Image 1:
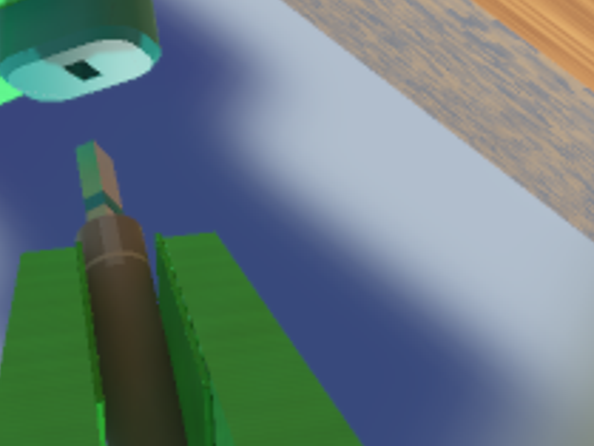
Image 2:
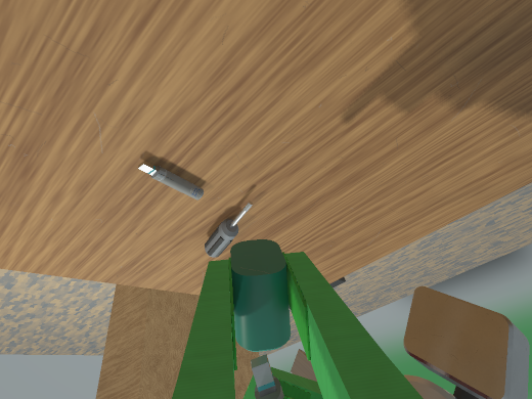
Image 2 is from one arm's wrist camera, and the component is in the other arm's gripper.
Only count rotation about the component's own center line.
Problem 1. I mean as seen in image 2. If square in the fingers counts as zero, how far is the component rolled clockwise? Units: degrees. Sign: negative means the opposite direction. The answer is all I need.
28
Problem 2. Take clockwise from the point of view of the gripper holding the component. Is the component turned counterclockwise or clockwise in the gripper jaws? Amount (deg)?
Counterclockwise, 28°
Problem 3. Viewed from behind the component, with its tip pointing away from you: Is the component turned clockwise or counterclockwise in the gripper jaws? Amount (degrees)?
Counterclockwise, 28°
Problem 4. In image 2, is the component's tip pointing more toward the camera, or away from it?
Toward
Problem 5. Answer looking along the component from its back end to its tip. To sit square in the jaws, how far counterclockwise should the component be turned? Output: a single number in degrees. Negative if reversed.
-28
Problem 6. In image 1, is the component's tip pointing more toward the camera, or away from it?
Away
